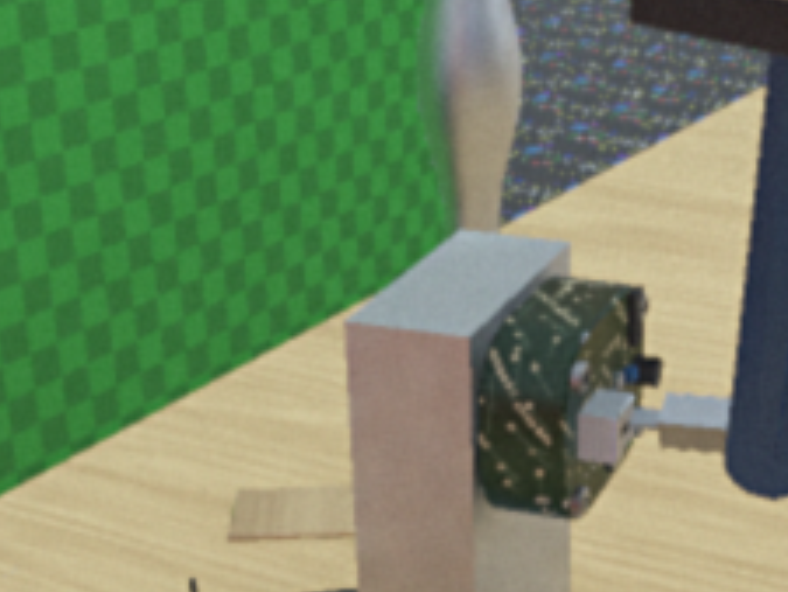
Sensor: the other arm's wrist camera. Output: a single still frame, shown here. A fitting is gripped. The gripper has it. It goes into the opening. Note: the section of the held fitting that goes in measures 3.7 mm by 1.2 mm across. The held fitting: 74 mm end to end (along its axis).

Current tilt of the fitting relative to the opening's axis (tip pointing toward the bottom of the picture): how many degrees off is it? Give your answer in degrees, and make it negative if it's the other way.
3

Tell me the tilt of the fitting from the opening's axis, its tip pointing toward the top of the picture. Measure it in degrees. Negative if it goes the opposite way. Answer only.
-3

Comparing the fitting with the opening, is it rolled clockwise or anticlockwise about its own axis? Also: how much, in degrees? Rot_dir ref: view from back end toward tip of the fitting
Unclear from this view: probably between 36° clockwise and 33° anticlockwise. I'd look again from closer, or from another side.

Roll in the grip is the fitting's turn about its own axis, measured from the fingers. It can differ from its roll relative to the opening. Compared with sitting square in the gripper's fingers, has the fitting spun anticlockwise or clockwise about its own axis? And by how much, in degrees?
Unclear from this view: probably between 42° clockwise and 27° anticlockwise. I'd look again from closer, or from another side.

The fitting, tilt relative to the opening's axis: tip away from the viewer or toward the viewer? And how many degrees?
Can't tell exactly from this view: probably between 13° toward and 23° away. A closer look or another angle would help.
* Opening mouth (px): (625, 428)
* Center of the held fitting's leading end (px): (632, 417)
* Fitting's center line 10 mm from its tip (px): (694, 423)
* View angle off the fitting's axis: 76°
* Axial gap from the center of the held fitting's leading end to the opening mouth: 0.2 mm
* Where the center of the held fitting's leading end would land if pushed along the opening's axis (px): (631, 417)
